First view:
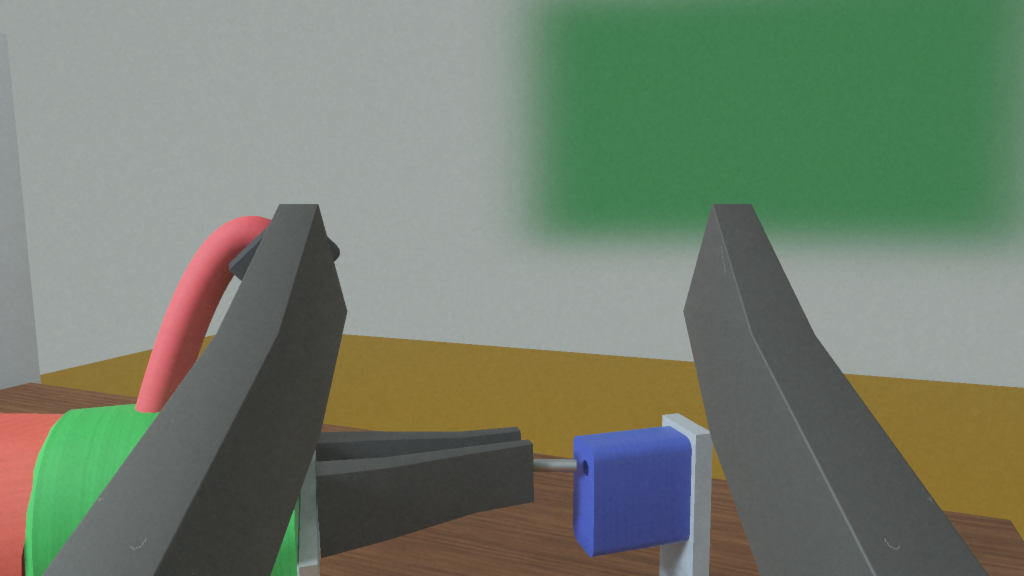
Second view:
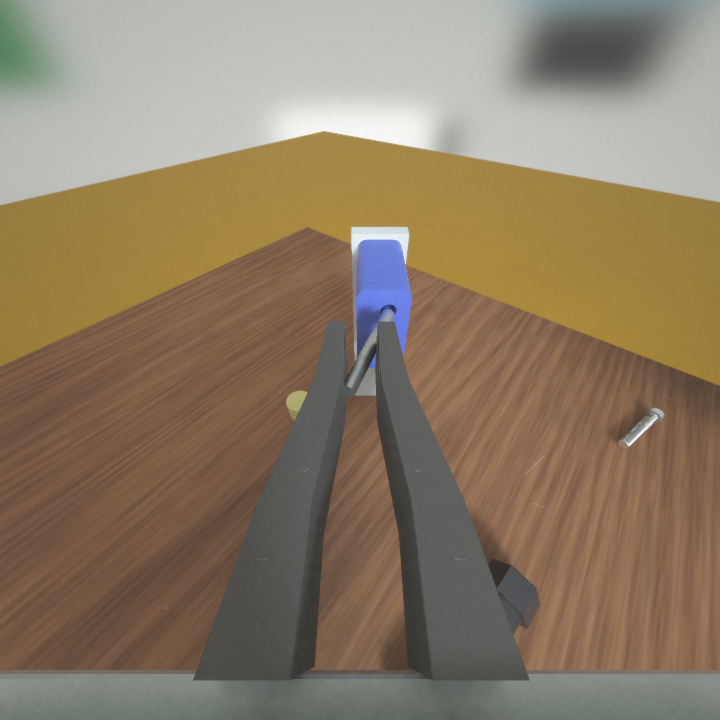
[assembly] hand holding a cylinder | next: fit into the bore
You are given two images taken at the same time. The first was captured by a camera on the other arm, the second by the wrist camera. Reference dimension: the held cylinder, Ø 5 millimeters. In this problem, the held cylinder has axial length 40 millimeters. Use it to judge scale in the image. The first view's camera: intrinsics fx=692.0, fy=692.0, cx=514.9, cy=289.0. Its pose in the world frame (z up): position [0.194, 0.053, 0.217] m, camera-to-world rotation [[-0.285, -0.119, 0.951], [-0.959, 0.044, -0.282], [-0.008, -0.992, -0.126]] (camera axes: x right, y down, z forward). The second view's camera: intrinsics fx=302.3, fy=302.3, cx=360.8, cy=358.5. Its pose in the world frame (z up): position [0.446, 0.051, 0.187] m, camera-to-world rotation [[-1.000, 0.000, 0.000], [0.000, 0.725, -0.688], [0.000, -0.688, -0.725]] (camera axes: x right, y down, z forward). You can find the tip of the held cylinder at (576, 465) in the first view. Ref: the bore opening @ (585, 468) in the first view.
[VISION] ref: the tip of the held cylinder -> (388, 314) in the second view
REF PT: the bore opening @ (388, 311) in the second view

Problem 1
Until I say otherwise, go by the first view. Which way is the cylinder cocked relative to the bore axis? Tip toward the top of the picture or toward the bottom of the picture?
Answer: down

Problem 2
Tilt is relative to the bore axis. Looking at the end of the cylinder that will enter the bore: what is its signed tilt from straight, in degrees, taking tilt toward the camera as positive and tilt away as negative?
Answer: 20°

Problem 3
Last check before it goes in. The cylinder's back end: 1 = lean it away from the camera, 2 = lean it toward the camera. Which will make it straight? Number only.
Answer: 2
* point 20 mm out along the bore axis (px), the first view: (536, 474)
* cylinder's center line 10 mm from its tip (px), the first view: (550, 465)
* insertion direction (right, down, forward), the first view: [0.96, -0.04, 0.28]
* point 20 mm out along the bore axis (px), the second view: (392, 345)
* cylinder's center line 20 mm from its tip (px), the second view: (370, 348)
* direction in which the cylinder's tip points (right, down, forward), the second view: [0.37, -0.68, 0.63]
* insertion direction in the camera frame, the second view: [0.00, -0.73, 0.69]
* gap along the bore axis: 3.6 mm
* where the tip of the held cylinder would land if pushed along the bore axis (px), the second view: (387, 308)
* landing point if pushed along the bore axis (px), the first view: (584, 464)
